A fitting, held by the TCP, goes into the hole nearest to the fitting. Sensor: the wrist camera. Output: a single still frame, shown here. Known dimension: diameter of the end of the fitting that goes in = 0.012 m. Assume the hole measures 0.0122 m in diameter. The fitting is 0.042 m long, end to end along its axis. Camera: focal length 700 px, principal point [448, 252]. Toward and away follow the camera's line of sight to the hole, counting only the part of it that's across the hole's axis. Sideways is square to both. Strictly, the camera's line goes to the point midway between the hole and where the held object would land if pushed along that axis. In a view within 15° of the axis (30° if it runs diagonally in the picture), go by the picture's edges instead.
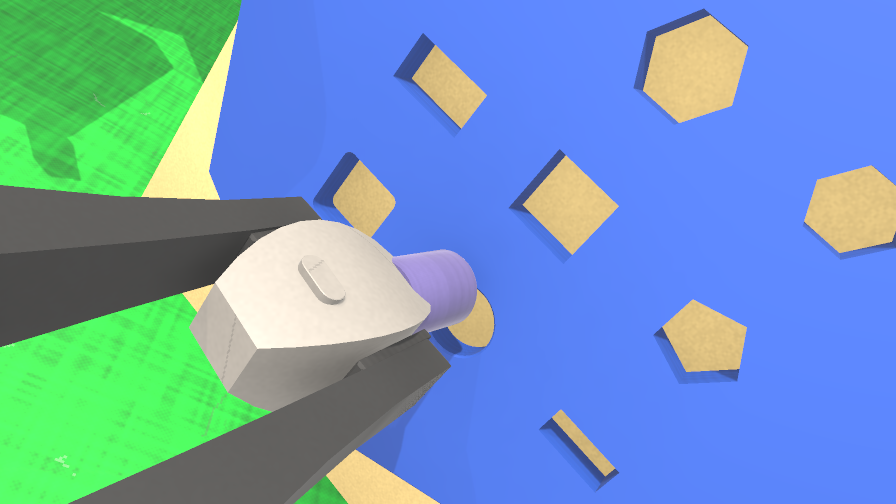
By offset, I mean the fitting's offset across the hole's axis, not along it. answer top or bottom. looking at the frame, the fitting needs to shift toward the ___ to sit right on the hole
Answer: bottom

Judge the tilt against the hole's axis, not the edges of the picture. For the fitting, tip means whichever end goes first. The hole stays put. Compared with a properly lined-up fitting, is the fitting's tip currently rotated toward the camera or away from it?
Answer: The tip is rotated 6° toward the camera.

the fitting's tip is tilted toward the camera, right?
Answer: yes

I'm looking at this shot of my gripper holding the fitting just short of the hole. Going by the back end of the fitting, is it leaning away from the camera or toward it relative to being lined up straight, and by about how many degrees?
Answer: Away from the camera, 6°

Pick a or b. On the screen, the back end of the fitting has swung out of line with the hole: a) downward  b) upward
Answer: b

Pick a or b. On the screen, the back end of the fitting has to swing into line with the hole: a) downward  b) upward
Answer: a

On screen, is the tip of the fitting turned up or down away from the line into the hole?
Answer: down
